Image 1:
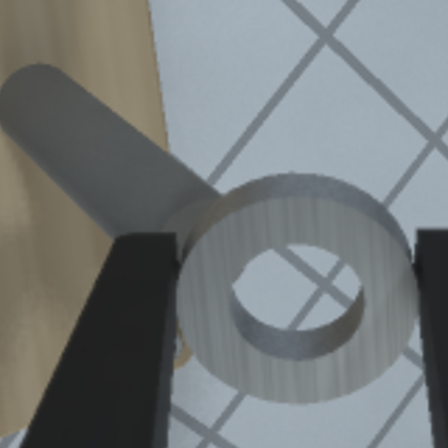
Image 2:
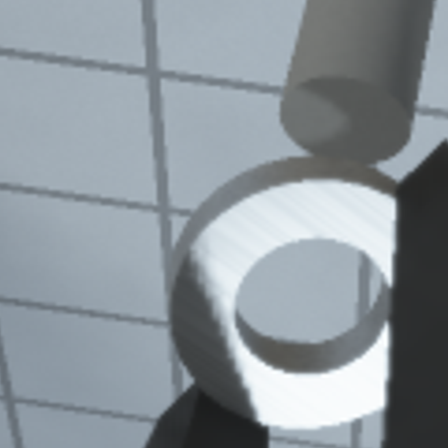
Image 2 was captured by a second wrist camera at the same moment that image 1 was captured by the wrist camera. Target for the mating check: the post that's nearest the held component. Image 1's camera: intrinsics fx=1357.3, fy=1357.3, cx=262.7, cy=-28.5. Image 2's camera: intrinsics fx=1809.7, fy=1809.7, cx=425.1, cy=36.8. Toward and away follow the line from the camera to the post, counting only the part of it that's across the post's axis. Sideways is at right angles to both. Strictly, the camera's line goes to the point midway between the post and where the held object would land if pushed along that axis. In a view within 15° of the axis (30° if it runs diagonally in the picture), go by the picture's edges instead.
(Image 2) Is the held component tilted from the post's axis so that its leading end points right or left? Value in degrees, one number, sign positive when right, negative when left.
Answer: -12

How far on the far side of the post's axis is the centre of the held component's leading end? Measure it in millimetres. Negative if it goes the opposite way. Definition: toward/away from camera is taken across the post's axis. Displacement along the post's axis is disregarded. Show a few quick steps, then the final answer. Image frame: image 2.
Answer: Image 2: leading end at (306, 277), post at (345, 122)
Image 1: leading end at (296, 275), post at (203, 251)
Let g be the gap along the axis, d the offset away from image 2's camera, and s the offset to the right in image 2
s ≈ -0.4 mm
In image 2 it looks 13.2 mm out along the axis: 0.77 g + 0.64 d = 13.2
In image 1 it looks -4.2 mm across the axis (down is positive): -1.0 d - 0.06 s = -4.2
Solving: g = 13.6 mm, d = 4.2 mm
Final answer: +4.2

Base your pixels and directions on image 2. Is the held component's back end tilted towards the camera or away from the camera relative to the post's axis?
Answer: towards
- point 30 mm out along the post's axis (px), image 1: (353, 384)
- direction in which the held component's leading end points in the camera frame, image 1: [0.01, -0.35, 0.94]
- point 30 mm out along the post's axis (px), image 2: (279, 423)
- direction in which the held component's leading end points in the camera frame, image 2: [-0.16, -0.38, 0.91]
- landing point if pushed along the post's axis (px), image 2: (334, 151)
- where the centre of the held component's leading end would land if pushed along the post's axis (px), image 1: (232, 223)

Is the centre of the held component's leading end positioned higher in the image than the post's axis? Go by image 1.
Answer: yes

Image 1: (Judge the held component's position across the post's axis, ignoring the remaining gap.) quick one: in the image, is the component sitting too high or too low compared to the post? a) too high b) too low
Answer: a

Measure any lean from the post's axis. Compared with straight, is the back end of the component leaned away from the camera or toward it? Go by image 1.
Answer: Toward the camera

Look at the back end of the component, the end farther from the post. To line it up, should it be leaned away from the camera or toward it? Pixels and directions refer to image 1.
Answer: Away
